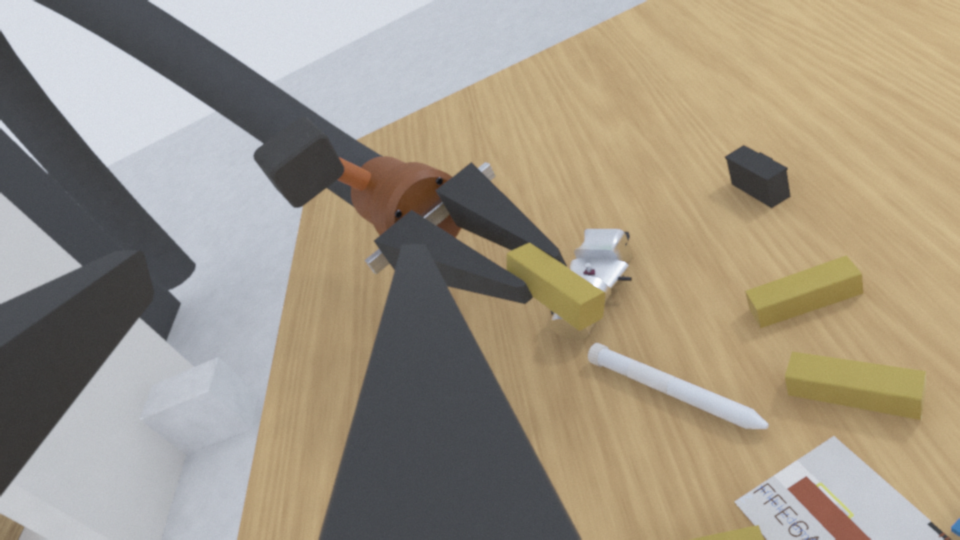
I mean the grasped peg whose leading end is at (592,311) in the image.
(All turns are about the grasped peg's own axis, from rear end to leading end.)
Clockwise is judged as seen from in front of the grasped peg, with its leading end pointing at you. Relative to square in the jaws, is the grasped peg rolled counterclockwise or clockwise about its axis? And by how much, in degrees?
clockwise, 21°
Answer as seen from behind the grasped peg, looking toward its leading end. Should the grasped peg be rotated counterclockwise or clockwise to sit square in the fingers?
clockwise
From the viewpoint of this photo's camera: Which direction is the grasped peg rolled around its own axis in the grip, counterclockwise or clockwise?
clockwise
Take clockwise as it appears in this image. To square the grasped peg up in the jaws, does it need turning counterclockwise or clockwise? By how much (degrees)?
counterclockwise, 21°
